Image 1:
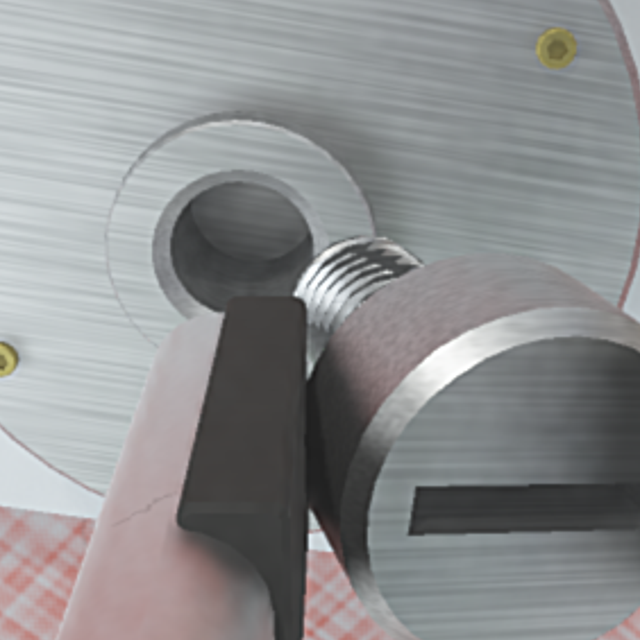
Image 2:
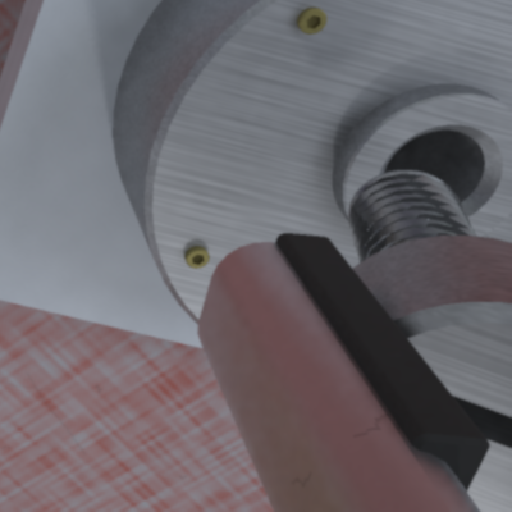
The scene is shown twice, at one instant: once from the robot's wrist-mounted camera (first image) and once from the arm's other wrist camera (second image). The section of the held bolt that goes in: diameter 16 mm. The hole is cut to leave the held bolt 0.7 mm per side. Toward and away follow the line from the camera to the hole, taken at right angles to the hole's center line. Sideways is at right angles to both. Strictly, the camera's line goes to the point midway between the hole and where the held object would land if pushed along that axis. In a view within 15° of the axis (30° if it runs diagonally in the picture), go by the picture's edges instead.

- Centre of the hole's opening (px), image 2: (439, 178)
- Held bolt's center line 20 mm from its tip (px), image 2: (429, 281)
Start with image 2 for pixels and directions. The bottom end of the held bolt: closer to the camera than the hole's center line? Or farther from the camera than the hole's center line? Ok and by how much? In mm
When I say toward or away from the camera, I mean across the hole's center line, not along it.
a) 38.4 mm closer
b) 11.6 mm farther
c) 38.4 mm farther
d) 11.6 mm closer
d
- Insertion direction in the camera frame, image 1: [0.00, -0.43, 0.90]
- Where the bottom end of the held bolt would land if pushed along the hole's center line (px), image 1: (358, 259)
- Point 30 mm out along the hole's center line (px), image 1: (216, 359)
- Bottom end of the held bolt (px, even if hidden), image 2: (401, 211)
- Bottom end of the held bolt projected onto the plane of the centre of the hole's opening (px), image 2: (360, 169)
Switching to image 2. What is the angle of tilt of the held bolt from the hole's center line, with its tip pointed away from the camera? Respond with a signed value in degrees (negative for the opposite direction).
12
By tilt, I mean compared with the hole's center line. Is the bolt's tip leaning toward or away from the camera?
It's leaning away from the camera.
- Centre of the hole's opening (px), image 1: (241, 256)
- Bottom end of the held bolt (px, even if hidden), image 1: (360, 303)
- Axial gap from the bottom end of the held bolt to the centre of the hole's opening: 14.5 mm
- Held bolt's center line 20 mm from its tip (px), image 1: (420, 371)
